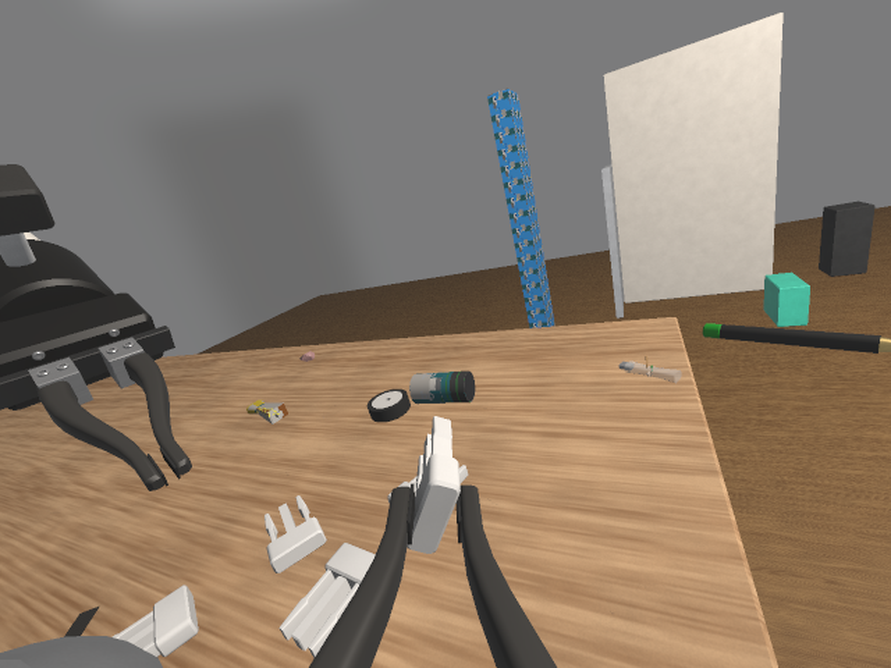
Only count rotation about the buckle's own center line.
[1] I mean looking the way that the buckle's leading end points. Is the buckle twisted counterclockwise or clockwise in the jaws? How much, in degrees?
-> clockwise, 19°
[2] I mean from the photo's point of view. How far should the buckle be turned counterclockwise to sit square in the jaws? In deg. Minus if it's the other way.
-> +19
